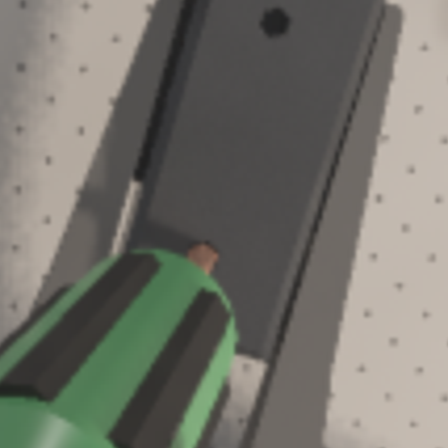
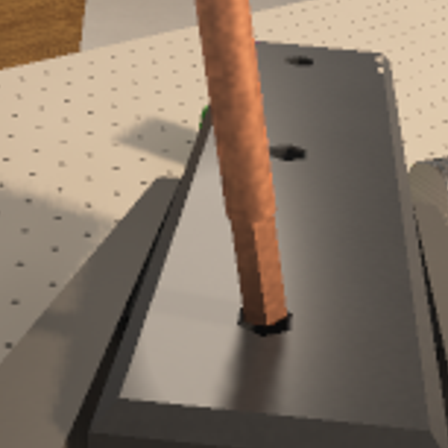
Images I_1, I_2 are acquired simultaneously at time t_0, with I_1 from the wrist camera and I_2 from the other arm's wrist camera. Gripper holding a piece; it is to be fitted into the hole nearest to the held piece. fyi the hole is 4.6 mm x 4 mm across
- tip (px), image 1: [203, 256]
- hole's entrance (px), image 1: [202, 255]
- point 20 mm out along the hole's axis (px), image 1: [211, 291]
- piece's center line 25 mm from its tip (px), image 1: [178, 291]
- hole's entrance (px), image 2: [265, 319]
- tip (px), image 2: [265, 314]
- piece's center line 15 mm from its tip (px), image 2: [243, 157]
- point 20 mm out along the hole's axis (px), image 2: [284, 106]
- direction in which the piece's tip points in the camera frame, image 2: [0.11, 0.95, 0.29]
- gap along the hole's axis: 0.4 mm
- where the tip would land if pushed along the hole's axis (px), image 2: [265, 319]
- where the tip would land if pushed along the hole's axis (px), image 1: [202, 255]

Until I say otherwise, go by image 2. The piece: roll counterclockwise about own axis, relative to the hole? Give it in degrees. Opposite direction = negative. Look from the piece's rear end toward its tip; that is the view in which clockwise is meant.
9

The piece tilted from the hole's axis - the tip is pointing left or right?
right

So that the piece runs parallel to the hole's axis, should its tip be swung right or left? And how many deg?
12 deg left
